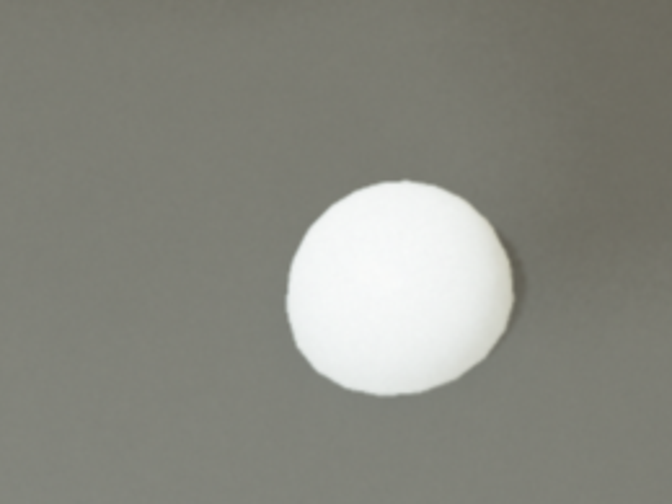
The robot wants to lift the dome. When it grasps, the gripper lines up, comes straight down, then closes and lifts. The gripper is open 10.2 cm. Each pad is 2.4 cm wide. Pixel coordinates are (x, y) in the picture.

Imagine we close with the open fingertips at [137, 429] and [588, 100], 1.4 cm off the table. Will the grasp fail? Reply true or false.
true
